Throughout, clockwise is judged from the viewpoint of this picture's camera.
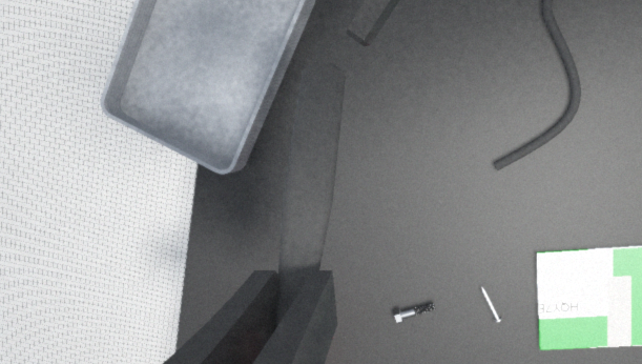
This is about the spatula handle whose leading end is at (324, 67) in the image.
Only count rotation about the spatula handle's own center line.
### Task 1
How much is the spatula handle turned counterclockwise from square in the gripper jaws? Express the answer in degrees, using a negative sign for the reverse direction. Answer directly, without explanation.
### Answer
-8

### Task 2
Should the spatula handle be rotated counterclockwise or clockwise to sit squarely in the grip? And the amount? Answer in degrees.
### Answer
counterclockwise, 8°
